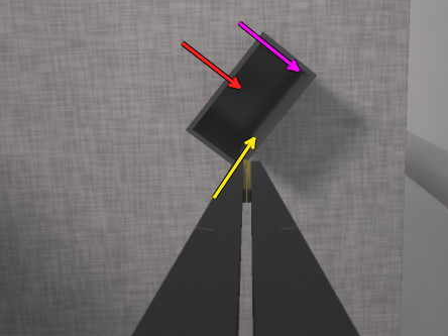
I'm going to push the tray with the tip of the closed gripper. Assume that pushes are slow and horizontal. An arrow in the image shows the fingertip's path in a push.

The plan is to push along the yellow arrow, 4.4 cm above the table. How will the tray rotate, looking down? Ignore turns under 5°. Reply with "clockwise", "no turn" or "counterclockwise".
counterclockwise

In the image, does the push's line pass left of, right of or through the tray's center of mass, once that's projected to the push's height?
Right of it

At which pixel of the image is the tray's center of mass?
[250, 96]

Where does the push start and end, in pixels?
From [214, 196] to [254, 138]
